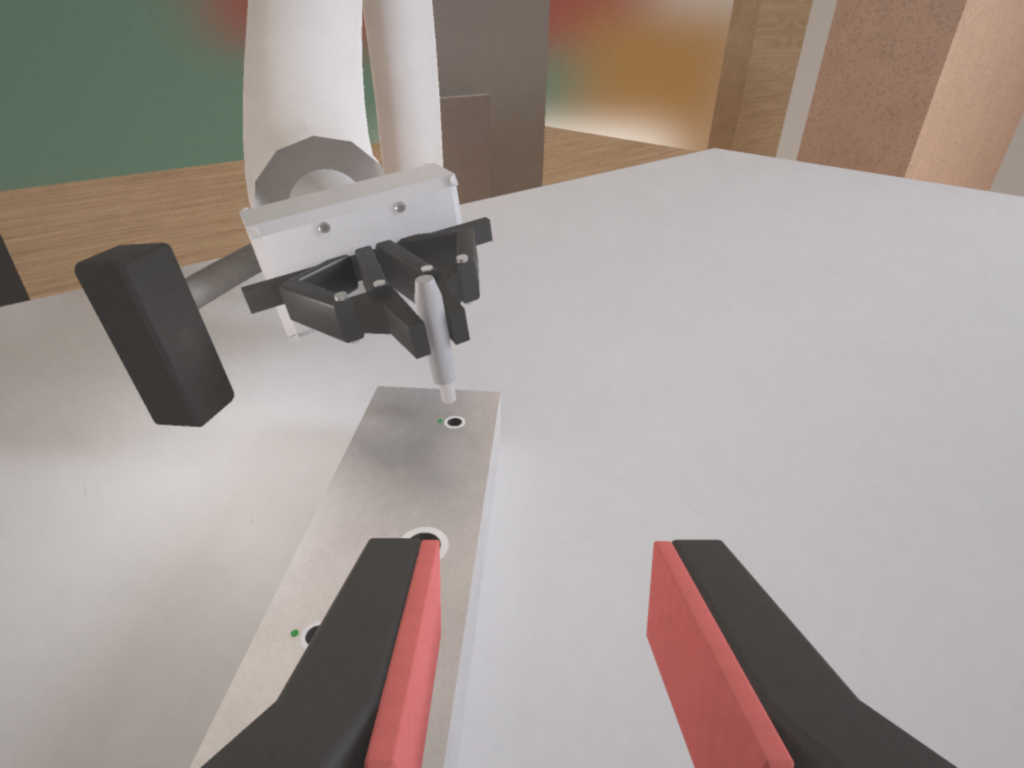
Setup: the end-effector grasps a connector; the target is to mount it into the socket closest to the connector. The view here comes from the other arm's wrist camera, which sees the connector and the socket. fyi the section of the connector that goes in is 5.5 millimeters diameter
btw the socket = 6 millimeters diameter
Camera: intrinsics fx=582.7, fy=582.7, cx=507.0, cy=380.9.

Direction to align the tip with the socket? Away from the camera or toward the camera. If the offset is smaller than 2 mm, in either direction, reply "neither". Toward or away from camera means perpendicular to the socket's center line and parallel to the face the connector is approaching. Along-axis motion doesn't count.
Toward
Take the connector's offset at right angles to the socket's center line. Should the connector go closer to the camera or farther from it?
Closer
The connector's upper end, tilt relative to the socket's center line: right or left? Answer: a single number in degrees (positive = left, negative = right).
7.1
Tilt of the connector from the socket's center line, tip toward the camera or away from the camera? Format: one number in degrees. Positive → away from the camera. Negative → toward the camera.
3.5
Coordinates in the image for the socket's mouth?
(454, 422)
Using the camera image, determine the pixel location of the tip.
(449, 400)
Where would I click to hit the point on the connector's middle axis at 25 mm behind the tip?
(438, 346)
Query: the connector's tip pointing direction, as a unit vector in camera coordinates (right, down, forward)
[0.11, 0.81, 0.58]
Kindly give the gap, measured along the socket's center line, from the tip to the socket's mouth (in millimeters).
7.6
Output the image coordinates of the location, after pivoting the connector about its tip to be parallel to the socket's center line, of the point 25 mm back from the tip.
(446, 344)
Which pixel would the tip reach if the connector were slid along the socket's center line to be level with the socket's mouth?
(450, 416)
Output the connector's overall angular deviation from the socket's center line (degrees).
7.9
